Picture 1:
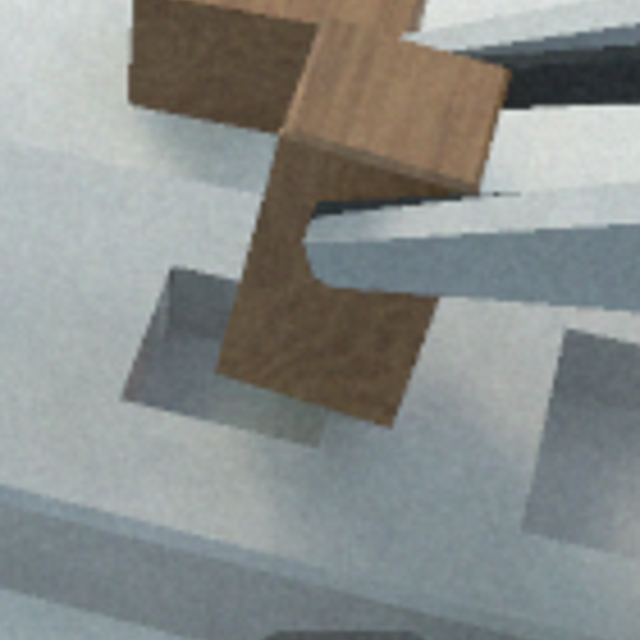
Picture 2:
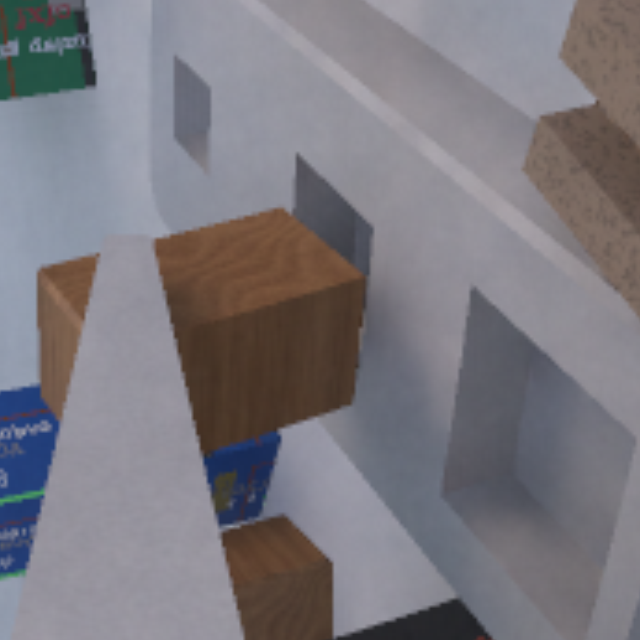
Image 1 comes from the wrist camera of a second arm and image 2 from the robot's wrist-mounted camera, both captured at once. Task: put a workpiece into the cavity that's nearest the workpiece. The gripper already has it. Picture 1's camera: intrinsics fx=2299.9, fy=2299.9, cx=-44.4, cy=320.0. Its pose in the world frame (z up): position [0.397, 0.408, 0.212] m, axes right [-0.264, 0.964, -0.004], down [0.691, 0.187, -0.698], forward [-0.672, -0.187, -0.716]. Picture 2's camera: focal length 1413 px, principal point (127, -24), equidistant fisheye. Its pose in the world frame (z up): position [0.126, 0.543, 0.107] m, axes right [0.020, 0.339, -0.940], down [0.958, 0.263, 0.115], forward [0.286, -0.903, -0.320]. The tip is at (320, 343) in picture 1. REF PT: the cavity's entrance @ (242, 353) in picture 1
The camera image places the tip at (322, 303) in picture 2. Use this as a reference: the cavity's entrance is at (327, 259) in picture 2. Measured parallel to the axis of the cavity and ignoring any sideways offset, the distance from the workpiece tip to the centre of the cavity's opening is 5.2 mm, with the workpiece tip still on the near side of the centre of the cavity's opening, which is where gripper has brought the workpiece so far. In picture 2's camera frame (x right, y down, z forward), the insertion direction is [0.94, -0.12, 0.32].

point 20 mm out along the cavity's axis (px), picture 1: (258, 223)
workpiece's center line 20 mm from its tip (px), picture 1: (362, 214)
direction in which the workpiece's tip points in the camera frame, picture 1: [-0.10, 0.67, 0.73]
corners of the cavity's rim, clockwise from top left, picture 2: (296, 152), (373, 226), (359, 370), (288, 288)
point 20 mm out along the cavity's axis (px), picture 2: (192, 288)
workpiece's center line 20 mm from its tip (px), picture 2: (186, 343)
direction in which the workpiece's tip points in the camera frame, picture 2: [0.90, -0.15, 0.41]
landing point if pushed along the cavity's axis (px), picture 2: (356, 295)
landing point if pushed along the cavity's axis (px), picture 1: (315, 375)
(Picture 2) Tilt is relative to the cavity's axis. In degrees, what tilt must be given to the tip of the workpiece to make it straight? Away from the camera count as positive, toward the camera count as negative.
-5°
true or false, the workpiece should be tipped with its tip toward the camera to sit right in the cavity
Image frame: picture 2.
true
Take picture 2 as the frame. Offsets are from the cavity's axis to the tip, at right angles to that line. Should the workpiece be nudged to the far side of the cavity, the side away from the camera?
Yes
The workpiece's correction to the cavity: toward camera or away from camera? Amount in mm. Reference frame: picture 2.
Away from camera, 6.6 mm.
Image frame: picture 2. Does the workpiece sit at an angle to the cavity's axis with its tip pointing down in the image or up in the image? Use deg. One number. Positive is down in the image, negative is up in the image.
-3
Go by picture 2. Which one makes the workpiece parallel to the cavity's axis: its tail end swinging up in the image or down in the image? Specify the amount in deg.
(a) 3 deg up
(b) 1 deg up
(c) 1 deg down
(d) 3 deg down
a
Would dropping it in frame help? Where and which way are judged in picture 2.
No
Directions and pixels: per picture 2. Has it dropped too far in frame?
Yes
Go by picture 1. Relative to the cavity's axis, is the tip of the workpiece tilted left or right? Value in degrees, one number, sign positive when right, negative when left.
-6
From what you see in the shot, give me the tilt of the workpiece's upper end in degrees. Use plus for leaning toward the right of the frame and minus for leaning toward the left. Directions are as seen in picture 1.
6°
